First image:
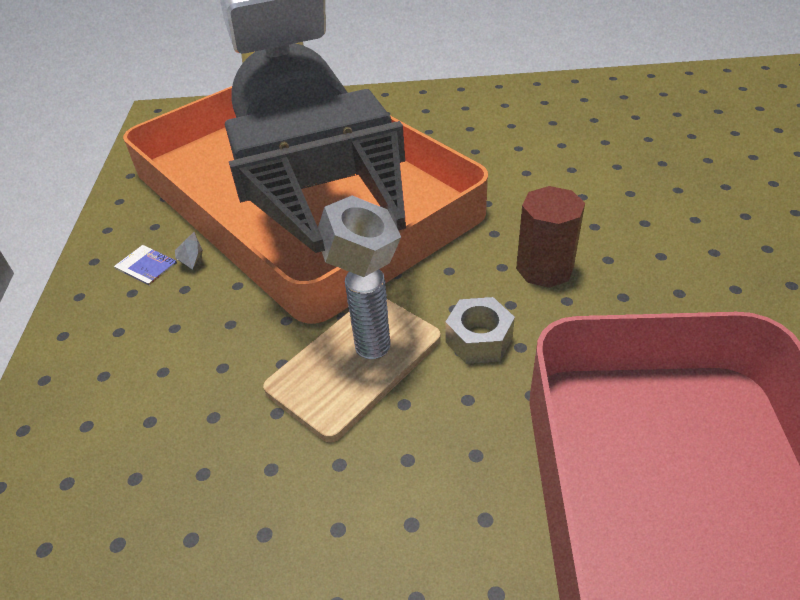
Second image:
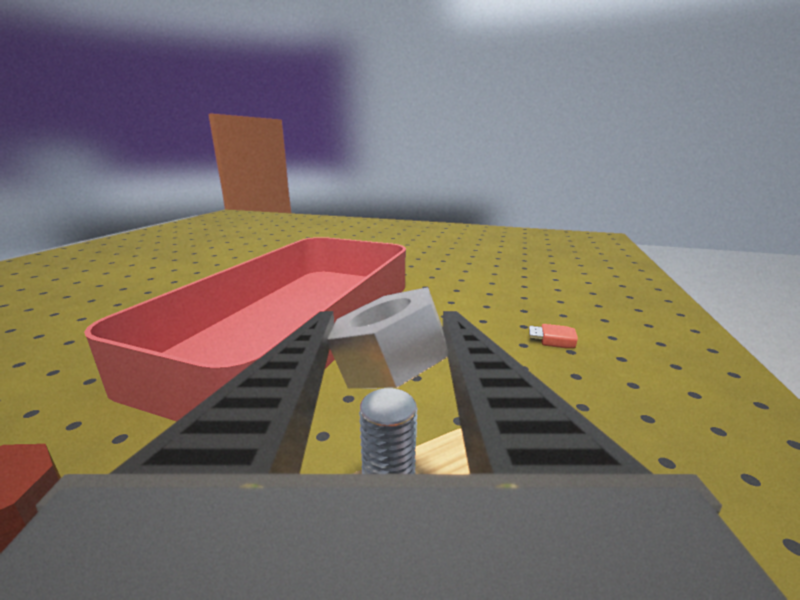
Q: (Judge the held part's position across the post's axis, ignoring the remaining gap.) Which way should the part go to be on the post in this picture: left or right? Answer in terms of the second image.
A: left

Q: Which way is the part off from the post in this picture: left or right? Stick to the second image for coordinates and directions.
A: right

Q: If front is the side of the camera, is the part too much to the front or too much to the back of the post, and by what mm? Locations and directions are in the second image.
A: Too much to the front, 1.5 mm.

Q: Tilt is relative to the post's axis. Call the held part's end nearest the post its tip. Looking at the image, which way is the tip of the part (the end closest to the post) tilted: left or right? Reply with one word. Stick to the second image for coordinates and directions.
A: right

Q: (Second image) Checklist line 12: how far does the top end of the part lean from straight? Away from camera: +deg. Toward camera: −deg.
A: 8°

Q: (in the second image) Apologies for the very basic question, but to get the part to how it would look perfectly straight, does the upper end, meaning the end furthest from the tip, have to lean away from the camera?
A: No

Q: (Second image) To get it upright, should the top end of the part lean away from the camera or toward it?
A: toward
